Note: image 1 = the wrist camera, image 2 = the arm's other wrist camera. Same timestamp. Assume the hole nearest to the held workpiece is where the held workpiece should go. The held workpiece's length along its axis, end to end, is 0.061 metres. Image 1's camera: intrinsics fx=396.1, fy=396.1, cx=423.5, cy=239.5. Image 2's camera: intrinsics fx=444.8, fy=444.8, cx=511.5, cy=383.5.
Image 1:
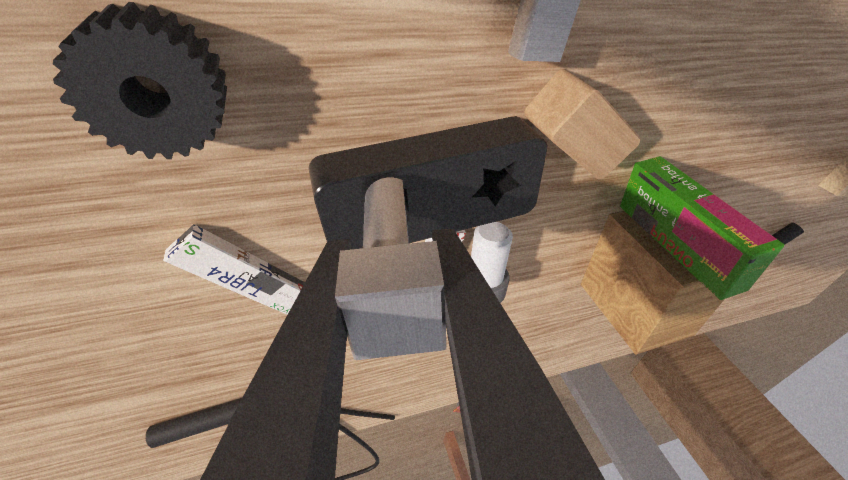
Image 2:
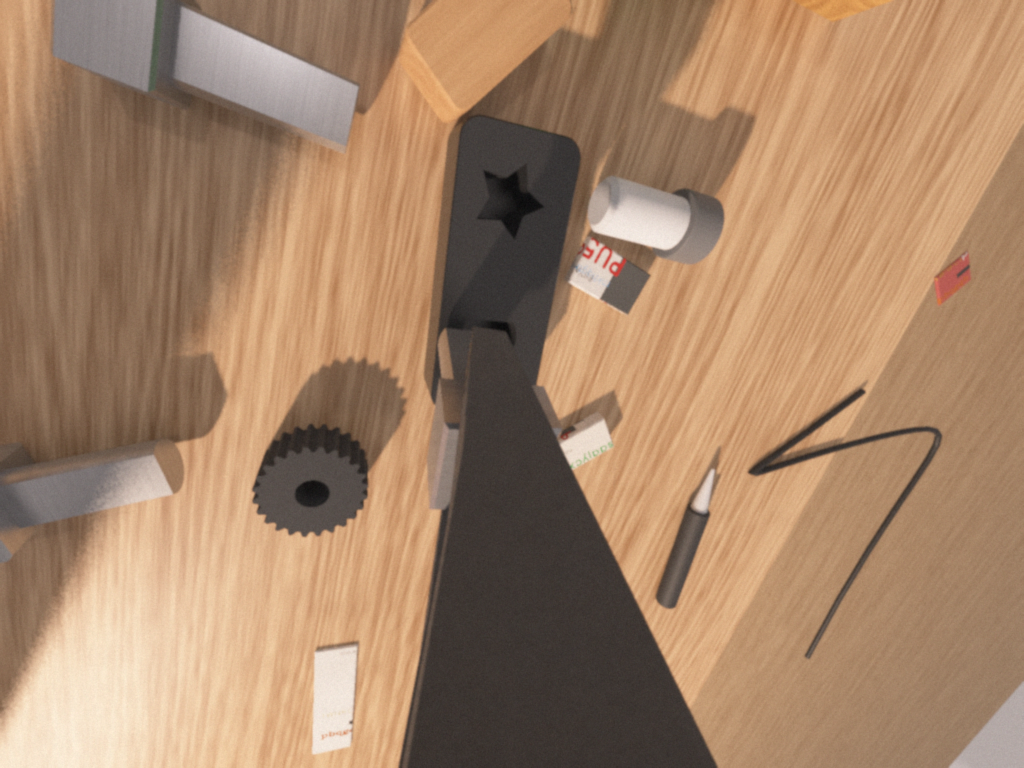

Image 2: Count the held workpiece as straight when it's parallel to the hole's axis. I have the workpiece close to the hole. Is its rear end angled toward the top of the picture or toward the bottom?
Bottom

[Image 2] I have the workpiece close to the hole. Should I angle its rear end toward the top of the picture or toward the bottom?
Top

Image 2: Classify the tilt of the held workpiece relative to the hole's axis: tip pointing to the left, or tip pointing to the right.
right

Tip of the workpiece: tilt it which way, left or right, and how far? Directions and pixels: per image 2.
6° to the left

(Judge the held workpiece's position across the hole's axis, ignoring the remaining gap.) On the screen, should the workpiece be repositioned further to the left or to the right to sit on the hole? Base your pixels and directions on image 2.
It should be repositioned further to the right.

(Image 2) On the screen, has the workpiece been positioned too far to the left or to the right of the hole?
It has been positioned too far to the left.
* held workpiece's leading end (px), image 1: (390, 199)
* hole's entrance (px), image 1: (393, 208)
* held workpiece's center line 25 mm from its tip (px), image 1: (392, 241)
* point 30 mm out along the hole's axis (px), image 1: (414, 259)
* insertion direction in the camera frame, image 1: [-0.30, -0.66, 0.69]
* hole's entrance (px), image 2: (488, 337)
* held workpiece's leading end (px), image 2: (466, 344)
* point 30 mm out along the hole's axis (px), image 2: (514, 366)
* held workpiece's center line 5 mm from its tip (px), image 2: (467, 352)
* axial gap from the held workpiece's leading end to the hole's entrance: 5 mm
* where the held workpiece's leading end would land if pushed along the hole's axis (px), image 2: (463, 340)
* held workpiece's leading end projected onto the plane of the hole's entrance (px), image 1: (387, 191)

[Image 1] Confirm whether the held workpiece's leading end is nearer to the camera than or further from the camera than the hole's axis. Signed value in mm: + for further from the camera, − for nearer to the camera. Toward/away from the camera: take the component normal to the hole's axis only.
-9

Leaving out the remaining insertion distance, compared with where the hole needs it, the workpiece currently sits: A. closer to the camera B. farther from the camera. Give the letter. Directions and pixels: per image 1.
A

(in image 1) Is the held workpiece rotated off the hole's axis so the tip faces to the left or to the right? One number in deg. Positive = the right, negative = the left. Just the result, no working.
11

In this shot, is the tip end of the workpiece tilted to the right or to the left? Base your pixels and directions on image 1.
It's tilted to the right.
